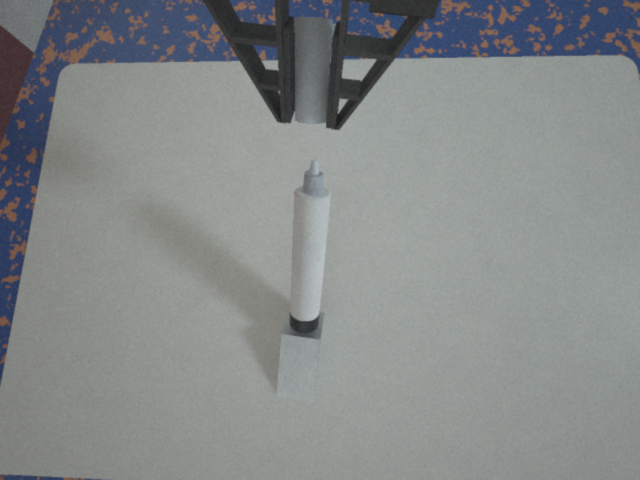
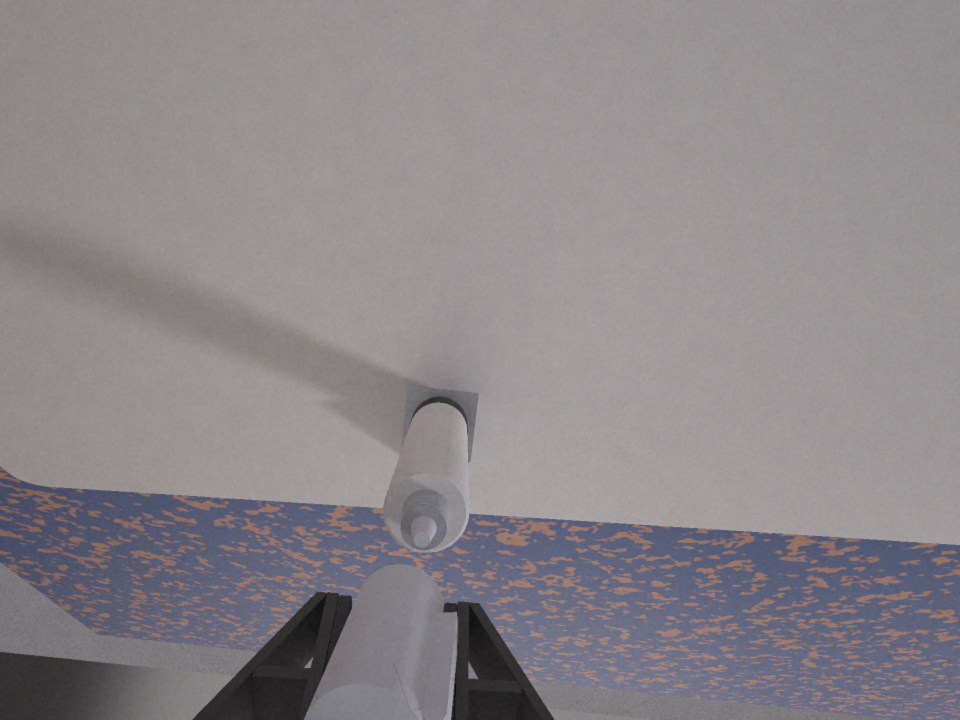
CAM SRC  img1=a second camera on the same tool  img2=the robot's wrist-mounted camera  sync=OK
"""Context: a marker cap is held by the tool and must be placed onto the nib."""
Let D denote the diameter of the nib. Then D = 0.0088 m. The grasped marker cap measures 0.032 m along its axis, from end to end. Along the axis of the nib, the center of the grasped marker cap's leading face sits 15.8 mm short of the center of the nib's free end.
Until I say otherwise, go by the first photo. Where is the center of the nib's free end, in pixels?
[314, 160]
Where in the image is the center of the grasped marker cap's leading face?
[311, 121]
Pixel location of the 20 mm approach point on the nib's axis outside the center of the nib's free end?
[318, 108]
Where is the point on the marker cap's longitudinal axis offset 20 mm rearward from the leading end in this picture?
[312, 60]
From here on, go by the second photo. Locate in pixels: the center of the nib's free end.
[421, 539]
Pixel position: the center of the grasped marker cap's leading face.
[400, 605]
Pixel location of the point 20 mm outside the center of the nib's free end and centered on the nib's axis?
[413, 593]
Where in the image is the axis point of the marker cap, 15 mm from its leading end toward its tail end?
[385, 658]
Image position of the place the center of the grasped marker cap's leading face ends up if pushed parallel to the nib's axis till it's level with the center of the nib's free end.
[408, 561]
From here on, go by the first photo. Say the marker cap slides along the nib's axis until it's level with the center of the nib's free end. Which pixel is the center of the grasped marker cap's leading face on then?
[309, 162]
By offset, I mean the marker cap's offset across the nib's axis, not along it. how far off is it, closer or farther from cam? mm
closer, 3.7 mm
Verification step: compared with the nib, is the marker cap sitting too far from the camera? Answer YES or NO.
NO
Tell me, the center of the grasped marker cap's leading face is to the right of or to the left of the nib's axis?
left
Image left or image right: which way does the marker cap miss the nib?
Image left
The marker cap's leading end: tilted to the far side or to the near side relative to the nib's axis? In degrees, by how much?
2° to the near side
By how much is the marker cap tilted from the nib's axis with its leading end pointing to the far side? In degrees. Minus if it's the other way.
-2
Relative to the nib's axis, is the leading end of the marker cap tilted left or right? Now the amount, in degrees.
2° right
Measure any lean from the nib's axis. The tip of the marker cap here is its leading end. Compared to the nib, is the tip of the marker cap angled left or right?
Right.
